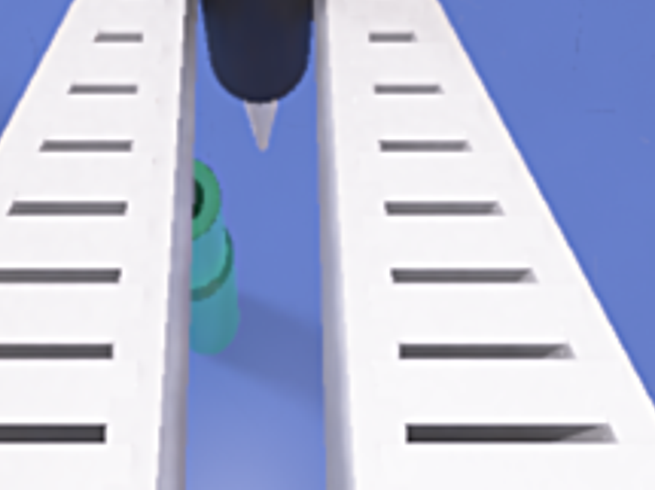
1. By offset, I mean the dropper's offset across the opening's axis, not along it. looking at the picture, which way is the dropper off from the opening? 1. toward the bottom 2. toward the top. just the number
1
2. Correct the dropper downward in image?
No
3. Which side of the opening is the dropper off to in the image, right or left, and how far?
Right, 13.5 mm
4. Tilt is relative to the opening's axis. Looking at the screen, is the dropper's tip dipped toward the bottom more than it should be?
No
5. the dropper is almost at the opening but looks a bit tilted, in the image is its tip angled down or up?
its tip is angled up.
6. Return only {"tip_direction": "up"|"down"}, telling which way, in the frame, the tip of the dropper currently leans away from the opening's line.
{"tip_direction": "up"}
